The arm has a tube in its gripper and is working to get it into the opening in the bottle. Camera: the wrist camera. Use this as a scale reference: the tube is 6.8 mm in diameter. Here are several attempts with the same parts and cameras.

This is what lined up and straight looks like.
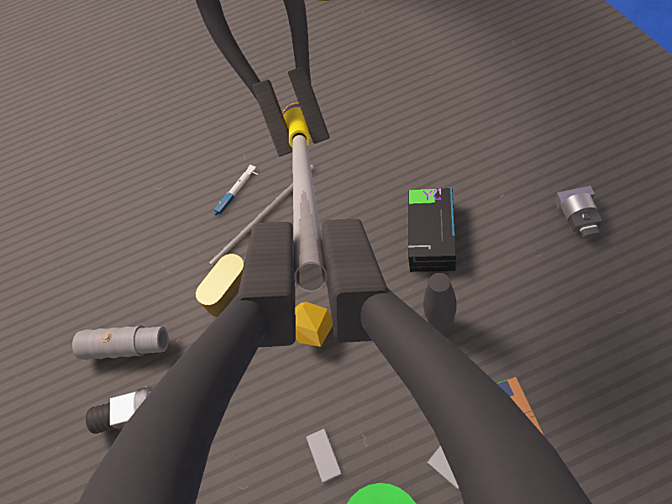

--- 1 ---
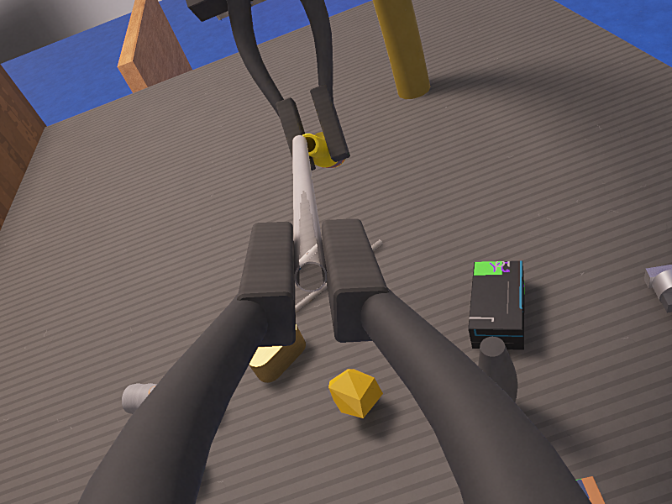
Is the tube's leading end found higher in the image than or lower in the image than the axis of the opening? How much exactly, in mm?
0.9 mm higher
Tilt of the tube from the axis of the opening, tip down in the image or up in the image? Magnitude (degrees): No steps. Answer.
13° up
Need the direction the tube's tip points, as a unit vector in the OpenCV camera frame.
[-0.08, -0.36, 0.93]

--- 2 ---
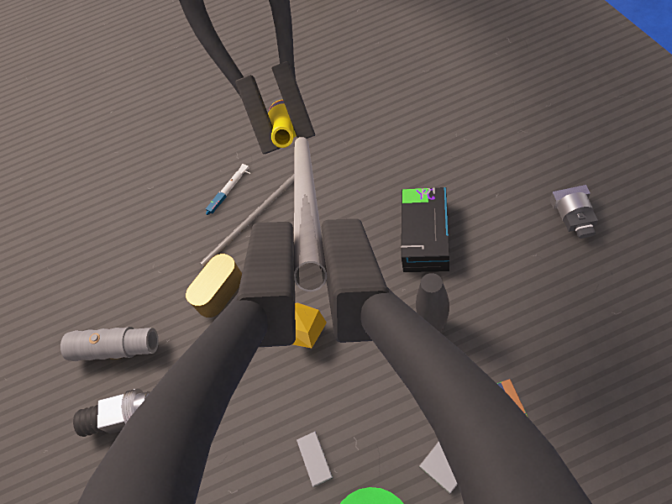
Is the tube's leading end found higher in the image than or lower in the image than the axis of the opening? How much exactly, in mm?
3.5 mm lower
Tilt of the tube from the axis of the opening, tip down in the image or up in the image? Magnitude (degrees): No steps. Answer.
0°
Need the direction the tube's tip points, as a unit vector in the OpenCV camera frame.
[-0.07, -0.35, 0.93]

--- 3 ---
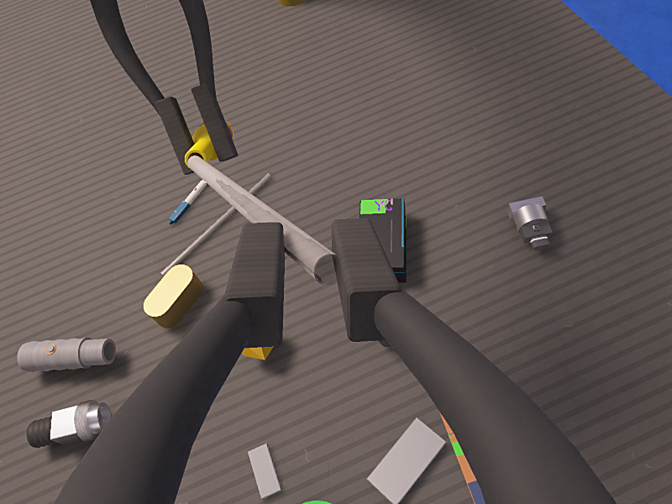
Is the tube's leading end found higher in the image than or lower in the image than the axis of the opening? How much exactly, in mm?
0.3 mm higher
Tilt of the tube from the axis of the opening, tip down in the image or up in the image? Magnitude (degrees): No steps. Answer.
3° down
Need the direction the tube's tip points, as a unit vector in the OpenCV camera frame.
[-0.39, -0.28, 0.88]
